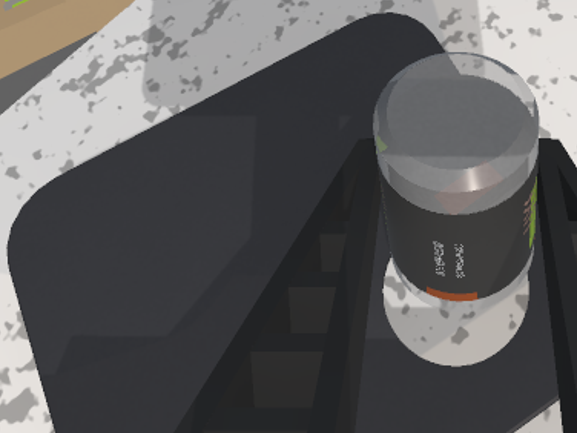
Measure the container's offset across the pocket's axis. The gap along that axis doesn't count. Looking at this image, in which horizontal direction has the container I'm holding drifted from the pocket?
To the right.

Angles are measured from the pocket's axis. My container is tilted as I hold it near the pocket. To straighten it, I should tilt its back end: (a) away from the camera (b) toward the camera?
b

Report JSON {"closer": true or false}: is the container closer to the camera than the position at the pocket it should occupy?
{"closer": false}
